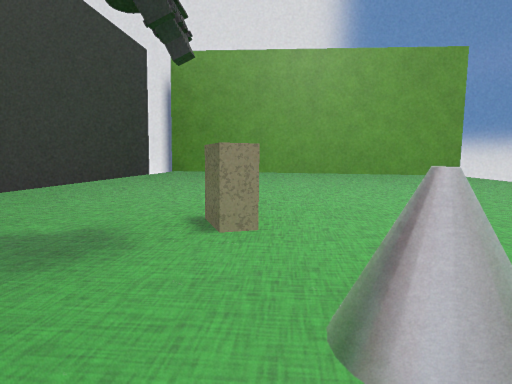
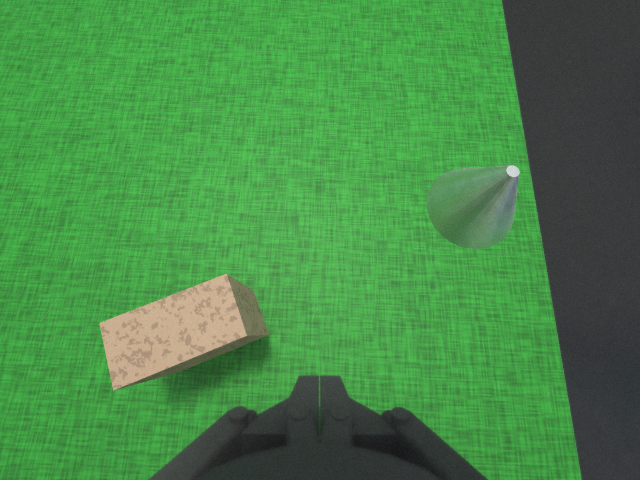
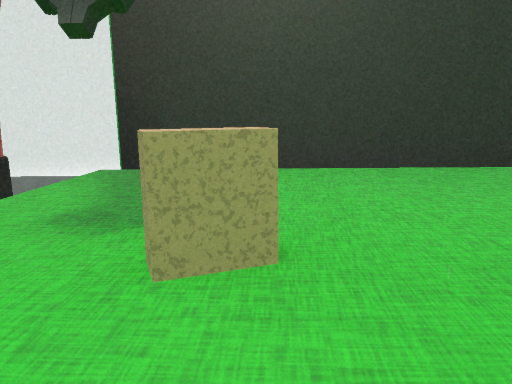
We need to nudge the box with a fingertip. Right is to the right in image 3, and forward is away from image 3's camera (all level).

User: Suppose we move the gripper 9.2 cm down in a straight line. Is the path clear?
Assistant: Yes.
